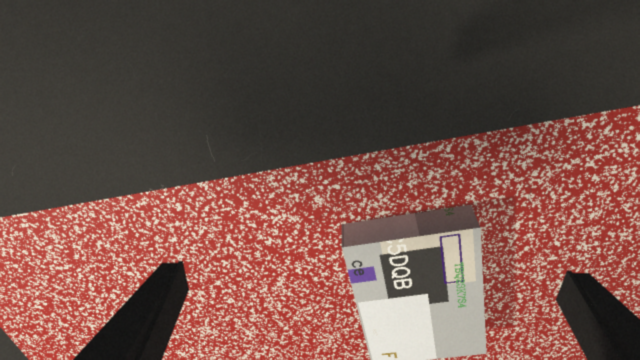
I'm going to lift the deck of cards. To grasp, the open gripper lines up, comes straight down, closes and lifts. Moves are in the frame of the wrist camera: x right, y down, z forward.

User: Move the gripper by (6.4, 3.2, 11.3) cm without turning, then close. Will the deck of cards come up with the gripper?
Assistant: No.

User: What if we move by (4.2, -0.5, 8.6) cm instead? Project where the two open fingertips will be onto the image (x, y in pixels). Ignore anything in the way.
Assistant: (327, 225) and (551, 230)

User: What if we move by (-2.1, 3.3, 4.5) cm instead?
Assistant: (167, 335) and (441, 343)

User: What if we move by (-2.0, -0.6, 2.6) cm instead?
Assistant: (151, 242) and (460, 249)

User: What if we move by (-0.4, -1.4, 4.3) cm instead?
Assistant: (210, 214) and (489, 220)
